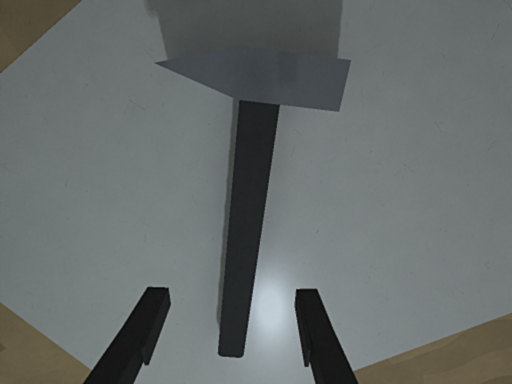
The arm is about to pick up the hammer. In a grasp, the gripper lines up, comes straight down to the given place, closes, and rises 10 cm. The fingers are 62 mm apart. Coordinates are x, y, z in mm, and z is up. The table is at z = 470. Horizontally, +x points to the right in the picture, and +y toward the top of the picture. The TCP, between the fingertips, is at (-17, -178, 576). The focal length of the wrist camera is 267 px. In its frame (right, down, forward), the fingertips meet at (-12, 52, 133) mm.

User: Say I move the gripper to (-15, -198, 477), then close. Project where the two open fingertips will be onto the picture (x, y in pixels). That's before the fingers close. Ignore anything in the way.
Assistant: (209, 226) and (280, 227)

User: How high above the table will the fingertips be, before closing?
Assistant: 7 mm

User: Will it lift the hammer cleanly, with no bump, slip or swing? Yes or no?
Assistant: No
